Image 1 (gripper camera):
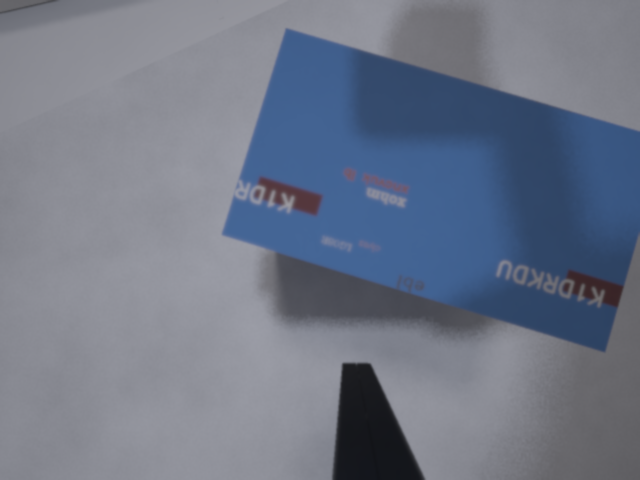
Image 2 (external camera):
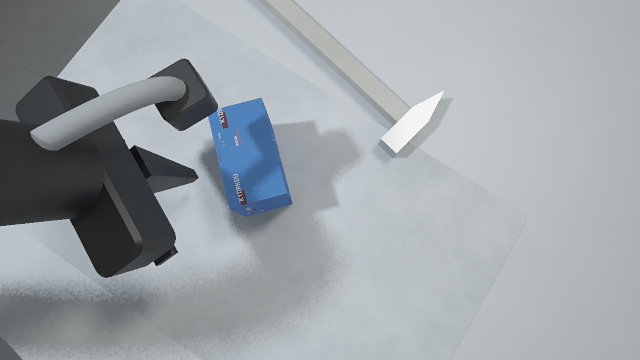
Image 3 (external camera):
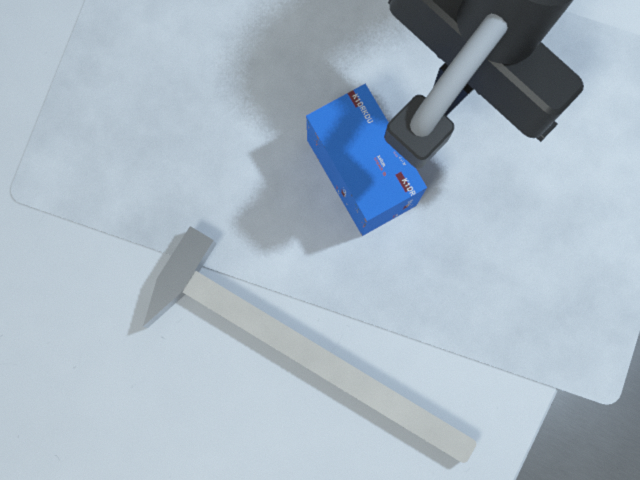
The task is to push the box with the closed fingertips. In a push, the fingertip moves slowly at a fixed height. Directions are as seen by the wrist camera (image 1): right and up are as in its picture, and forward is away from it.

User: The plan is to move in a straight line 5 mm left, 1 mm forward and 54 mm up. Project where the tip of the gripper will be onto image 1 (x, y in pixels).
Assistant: (338, 195)

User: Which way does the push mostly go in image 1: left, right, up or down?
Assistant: up

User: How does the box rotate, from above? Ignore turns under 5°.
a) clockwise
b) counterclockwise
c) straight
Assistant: a
